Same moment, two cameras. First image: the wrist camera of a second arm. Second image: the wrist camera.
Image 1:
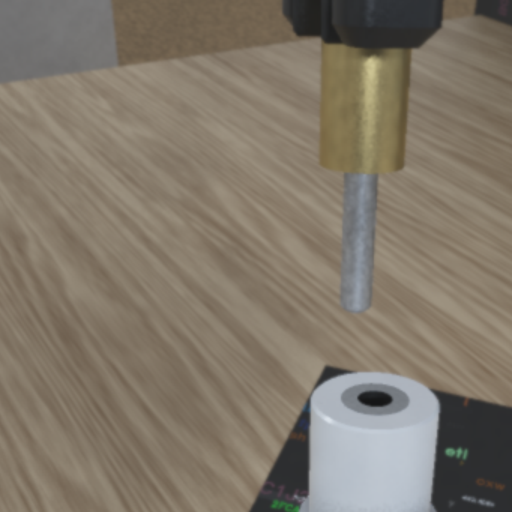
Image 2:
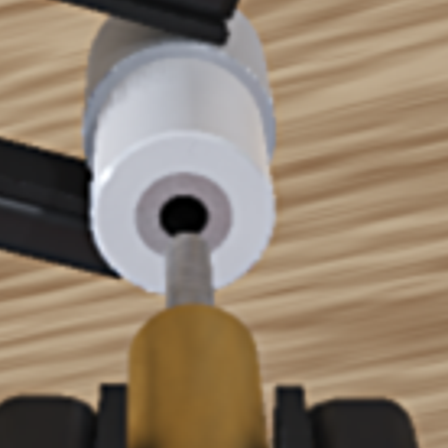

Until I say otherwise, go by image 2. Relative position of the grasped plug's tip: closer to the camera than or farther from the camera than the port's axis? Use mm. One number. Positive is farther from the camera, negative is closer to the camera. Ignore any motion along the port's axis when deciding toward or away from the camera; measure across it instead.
-3.3
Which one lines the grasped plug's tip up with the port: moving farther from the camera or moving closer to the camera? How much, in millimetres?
Farther, 3.3 mm
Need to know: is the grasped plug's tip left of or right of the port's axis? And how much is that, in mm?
Right, 0.2 mm
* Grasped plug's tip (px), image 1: (355, 309)
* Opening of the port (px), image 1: (375, 398)
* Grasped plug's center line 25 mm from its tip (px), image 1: (364, 101)
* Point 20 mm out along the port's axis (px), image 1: (382, 255)
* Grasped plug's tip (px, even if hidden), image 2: (187, 250)
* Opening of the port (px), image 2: (183, 216)
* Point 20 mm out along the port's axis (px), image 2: (189, 324)
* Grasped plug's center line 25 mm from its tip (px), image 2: (195, 411)
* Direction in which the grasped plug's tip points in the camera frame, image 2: [-0.04, -0.36, 0.93]
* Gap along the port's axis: 13.2 mm
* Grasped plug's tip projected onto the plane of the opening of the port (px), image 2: (183, 184)
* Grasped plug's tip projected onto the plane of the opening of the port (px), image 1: (351, 401)
